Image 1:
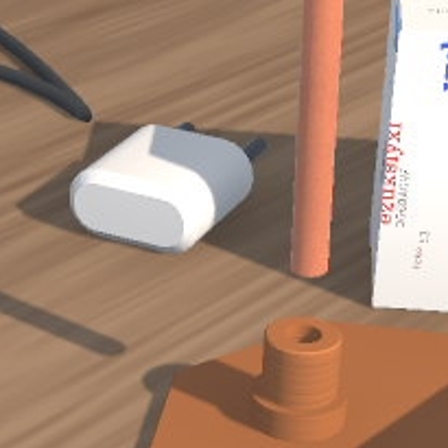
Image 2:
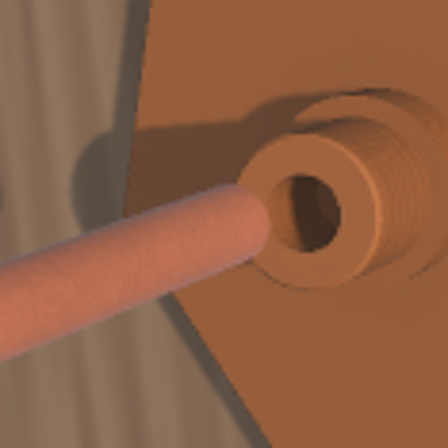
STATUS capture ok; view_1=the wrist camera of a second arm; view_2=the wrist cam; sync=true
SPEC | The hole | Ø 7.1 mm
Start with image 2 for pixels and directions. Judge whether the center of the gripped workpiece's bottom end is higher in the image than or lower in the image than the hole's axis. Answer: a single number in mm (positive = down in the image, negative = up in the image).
-1.4

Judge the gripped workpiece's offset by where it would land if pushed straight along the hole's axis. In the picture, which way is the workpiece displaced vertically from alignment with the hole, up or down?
Up

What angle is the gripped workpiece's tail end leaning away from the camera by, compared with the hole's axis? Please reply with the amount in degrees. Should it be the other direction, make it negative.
1

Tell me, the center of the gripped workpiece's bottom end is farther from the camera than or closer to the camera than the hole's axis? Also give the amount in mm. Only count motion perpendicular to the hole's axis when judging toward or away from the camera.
0.3 mm farther

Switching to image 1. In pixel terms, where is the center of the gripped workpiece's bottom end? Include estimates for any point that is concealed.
[309, 268]

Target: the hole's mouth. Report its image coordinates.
[303, 333]

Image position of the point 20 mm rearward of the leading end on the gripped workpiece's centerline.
[314, 165]

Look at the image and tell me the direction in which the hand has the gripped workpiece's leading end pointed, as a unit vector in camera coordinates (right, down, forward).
[-0.03, 0.84, 0.54]

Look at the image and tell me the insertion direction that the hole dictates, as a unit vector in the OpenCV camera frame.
[-0.05, 0.84, 0.54]

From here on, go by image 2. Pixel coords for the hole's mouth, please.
[303, 213]

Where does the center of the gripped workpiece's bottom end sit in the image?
[232, 223]

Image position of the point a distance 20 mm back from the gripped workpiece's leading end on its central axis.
[117, 267]

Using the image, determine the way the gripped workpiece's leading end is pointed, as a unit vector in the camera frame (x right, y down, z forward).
[0.60, -0.17, 0.78]

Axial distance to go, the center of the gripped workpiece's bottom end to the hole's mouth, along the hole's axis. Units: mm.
12.7 mm

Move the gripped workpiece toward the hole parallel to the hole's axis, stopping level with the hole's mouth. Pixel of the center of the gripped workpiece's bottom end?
[295, 200]

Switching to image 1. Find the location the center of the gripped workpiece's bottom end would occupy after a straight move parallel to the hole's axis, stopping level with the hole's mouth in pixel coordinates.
[304, 330]

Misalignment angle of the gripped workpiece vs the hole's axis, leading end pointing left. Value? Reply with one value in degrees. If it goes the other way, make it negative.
-1
